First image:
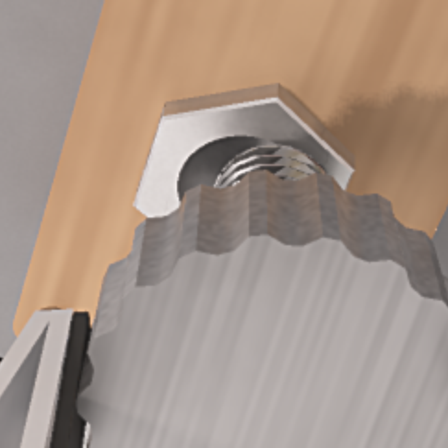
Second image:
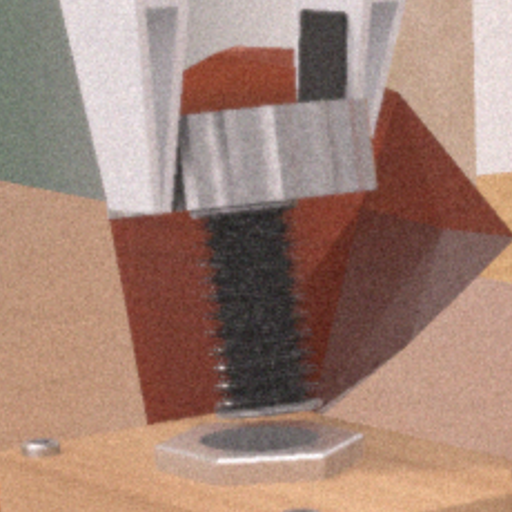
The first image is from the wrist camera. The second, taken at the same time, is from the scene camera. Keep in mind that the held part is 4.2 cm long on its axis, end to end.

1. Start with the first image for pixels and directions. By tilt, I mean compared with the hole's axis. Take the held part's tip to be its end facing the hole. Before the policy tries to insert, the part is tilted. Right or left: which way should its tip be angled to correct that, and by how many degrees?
Right, 3 degrees

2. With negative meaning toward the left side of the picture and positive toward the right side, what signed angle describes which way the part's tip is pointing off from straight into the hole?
-3°

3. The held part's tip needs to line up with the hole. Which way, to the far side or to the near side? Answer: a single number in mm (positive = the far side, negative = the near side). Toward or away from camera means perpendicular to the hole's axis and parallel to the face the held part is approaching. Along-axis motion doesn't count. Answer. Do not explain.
1.4

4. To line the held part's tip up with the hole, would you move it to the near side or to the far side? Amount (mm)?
Far side, 1.4 mm

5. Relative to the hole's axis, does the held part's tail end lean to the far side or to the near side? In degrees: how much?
Near side, 9 deg

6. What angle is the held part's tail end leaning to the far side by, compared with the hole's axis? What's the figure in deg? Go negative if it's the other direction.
-9

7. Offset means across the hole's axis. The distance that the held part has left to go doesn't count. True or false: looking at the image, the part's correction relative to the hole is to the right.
False

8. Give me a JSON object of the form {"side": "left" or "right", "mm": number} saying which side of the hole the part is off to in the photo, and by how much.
{"side": "right", "mm": 3.9}
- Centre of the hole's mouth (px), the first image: (242, 190)
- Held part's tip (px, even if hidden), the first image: (272, 197)
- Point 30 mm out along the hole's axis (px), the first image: (224, 356)
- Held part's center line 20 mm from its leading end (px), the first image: (275, 283)
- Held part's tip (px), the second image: (269, 412)
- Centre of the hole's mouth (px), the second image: (259, 438)
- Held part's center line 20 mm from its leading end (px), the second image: (252, 272)
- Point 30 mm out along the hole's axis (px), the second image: (251, 227)
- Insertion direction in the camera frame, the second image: [0.01, 0.97, 0.25]
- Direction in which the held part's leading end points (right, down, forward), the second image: [0.11, 0.99, 0.13]
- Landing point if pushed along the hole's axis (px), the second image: (270, 432)
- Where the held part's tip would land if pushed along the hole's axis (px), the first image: (273, 184)
